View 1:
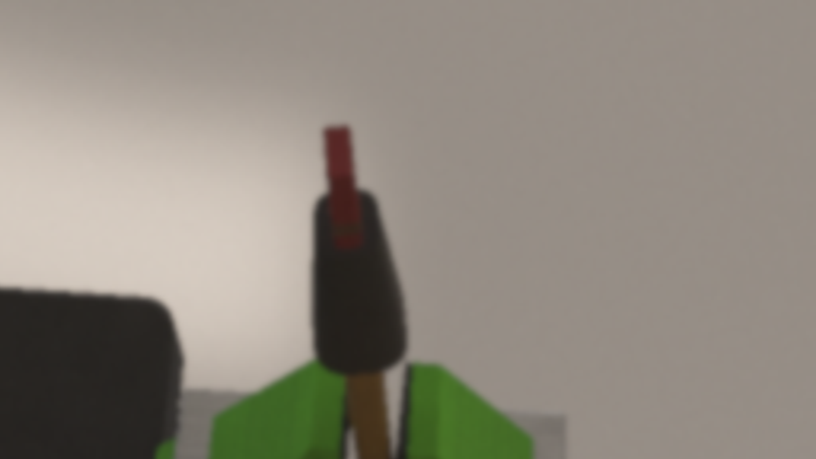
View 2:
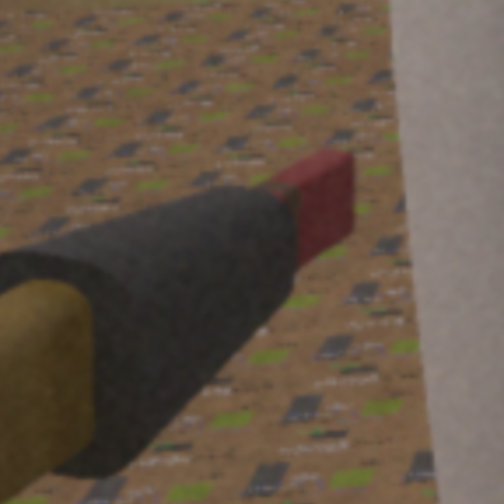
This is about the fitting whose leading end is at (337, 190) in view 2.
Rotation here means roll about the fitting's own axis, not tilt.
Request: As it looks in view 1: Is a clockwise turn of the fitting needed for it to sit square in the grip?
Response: yes
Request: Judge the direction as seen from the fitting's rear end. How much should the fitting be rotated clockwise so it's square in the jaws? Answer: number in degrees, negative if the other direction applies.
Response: -7.3
